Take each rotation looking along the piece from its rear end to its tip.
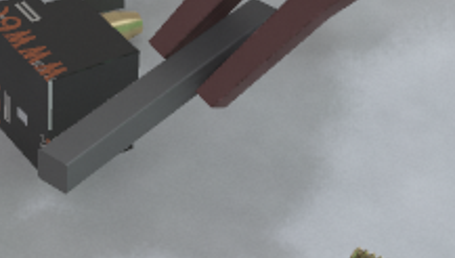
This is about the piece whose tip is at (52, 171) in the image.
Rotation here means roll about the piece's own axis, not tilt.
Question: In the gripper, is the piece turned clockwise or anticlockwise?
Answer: clockwise
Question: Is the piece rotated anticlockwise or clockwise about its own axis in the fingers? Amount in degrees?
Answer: 25.6° clockwise
